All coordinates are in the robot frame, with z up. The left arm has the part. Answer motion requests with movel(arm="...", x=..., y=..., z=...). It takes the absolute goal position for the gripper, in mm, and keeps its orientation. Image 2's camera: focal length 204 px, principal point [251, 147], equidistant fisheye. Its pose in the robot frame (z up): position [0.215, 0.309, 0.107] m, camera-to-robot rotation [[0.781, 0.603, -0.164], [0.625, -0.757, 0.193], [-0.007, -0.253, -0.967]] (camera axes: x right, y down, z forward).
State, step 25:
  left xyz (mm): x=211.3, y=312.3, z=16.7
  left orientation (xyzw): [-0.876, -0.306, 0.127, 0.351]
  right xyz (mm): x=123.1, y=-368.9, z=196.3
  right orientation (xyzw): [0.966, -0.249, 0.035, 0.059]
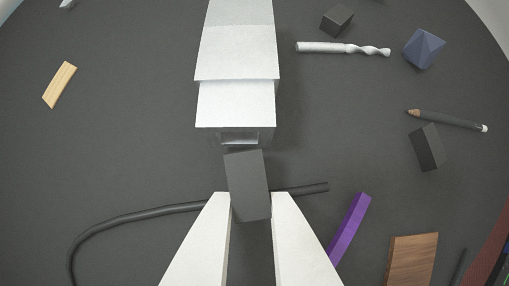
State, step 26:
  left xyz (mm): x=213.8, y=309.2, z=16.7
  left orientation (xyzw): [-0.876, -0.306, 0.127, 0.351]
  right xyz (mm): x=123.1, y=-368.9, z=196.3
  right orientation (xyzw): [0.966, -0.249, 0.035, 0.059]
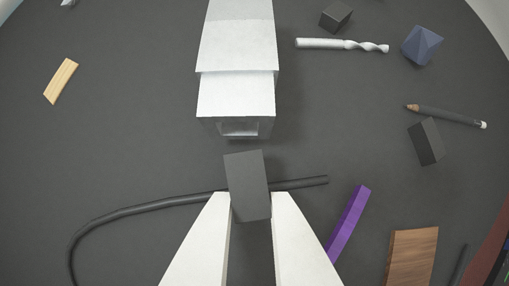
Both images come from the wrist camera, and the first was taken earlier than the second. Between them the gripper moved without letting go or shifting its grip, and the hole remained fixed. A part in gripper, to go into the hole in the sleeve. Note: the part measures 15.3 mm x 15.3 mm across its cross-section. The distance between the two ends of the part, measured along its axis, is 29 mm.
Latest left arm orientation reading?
[-0.876, -0.306, 0.127, 0.351]
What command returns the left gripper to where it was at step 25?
movel(arm="left", x=211.3, y=312.3, z=16.7)
